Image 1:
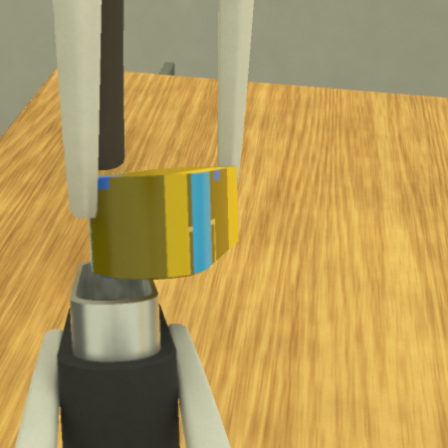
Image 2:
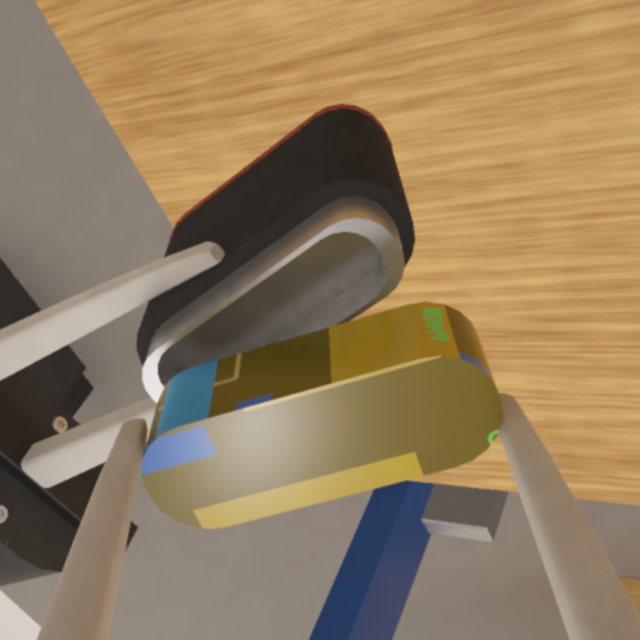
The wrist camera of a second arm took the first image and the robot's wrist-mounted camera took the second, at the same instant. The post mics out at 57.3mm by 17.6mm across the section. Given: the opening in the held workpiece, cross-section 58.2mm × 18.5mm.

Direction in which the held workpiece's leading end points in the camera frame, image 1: [0.05, 0.99, 0.14]
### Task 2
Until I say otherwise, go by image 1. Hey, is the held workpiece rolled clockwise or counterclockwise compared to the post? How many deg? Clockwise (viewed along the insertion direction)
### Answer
Clockwise, 19°
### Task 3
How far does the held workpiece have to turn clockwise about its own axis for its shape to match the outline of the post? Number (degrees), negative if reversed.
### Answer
-19
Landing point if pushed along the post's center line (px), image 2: (316, 373)
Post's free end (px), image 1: (113, 277)
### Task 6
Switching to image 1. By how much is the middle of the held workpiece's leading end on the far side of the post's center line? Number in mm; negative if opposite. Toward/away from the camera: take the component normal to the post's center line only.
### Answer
1.2
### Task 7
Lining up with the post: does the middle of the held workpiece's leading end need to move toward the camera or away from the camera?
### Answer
Toward
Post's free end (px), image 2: (268, 324)
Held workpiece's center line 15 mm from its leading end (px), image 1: (171, 188)
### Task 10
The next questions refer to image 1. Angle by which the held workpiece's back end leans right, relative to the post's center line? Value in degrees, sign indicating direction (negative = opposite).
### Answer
0
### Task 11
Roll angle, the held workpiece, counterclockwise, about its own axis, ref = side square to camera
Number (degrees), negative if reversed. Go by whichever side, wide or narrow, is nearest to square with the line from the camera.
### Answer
-14
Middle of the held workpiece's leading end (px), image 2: (317, 386)
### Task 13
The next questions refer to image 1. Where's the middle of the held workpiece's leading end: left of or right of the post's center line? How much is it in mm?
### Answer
Right, 14.1 mm
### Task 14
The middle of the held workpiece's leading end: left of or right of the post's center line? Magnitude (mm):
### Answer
Right, 14.1 mm
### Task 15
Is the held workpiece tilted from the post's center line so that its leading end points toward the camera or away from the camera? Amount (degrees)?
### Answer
0°
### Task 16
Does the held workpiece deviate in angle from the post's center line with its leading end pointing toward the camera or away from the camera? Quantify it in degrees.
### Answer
0°
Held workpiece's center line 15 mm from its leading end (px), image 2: (318, 433)
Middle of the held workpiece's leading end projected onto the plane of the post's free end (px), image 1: (174, 273)
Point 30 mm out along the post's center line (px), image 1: (106, 144)
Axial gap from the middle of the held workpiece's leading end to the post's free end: 4.5 mm
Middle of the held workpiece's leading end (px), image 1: (173, 254)
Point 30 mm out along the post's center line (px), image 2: (261, 417)
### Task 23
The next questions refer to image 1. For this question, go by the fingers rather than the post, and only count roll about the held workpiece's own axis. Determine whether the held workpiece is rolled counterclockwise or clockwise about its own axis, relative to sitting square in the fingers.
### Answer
Counterclockwise
